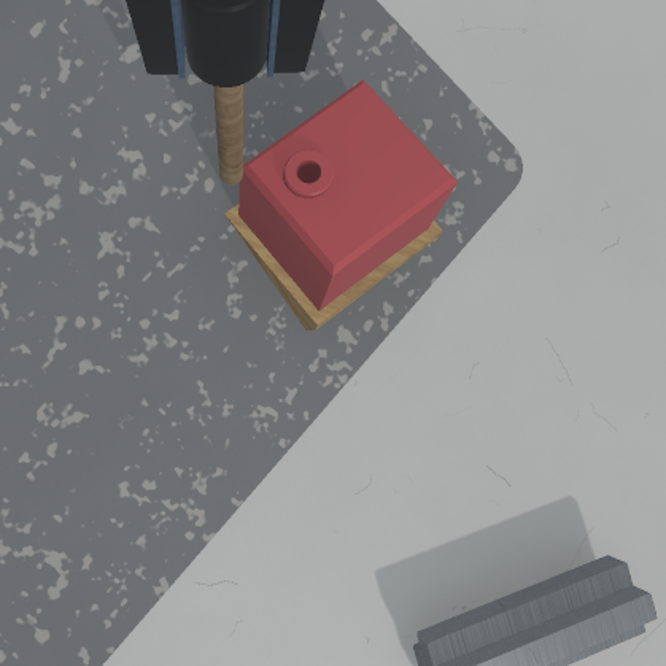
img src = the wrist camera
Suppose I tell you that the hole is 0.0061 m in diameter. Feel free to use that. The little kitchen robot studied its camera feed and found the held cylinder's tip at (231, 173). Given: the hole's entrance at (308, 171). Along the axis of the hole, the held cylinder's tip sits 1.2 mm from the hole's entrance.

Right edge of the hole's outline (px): (321, 173)
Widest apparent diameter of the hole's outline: 25 px
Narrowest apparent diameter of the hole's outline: 23 px
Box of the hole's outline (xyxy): [296, 160, 321, 183]
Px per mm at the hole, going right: 4.1
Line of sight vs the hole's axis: 27°
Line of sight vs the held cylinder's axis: 26°
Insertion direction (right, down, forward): [0.02, 0.24, 0.97]
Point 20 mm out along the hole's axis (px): (318, 129)
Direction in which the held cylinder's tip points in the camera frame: [0.04, 0.22, 0.97]
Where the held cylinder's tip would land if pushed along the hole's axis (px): (231, 176)

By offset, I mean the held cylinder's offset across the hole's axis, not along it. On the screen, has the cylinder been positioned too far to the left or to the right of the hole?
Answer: It has been positioned too far to the left.

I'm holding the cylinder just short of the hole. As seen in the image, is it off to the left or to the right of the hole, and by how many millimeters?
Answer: To the left, 18.6 mm

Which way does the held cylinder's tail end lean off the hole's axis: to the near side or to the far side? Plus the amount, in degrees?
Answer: 1° to the near side

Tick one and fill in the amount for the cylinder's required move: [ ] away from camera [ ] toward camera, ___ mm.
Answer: Away from camera, 3.2 mm

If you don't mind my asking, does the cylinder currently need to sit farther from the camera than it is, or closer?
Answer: farther

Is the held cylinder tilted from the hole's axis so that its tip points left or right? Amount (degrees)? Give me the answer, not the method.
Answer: 1° right
